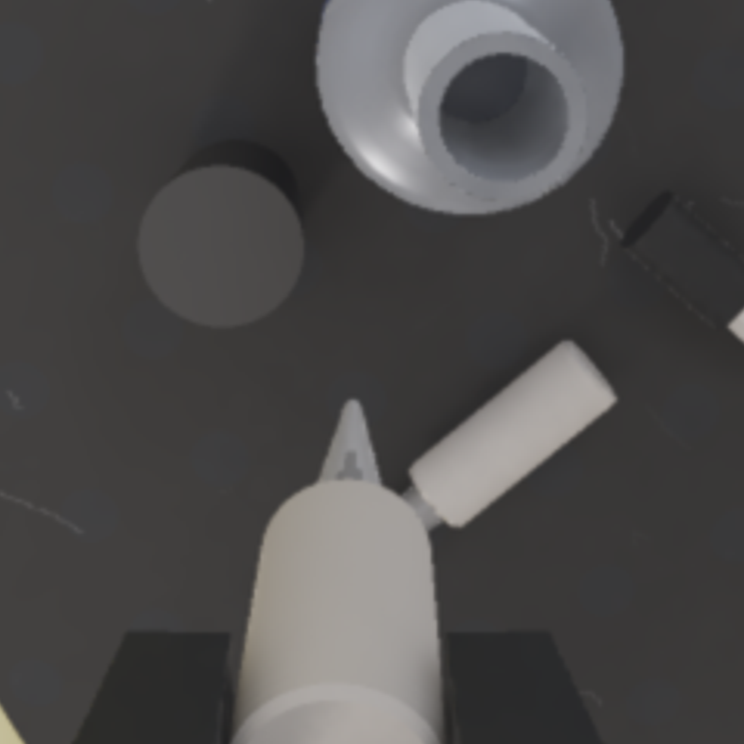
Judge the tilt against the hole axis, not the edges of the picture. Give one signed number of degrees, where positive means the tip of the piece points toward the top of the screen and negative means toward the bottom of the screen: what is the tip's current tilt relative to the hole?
-2
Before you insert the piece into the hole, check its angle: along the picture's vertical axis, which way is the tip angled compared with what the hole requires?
Down
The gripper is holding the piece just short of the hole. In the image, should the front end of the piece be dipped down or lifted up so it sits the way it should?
up
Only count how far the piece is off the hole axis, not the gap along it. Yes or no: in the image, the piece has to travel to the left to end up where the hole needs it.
No
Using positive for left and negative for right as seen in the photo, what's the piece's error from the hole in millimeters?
+21.2 mm
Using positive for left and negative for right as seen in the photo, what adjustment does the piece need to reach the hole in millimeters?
-21.2 mm
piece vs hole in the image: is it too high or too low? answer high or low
low
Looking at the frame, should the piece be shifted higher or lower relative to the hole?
Higher
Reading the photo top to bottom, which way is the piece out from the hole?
Toward the bottom
